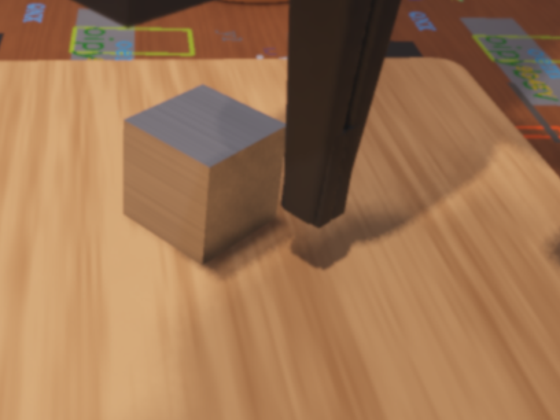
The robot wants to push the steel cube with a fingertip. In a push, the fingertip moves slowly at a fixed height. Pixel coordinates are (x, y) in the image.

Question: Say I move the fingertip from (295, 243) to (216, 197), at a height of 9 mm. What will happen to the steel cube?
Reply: It slides along with almost no turn.
